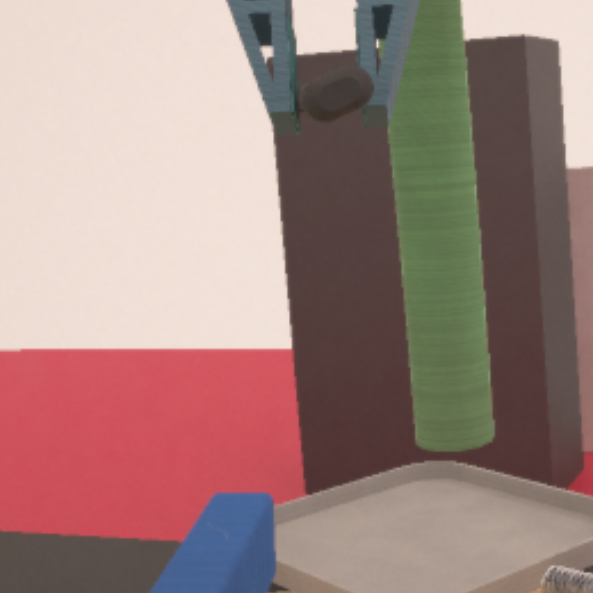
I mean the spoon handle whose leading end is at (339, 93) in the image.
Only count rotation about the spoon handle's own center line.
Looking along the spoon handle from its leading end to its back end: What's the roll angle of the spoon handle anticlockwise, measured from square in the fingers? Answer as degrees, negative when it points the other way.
22
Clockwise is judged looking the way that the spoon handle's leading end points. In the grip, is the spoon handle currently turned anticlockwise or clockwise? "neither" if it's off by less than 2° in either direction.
clockwise
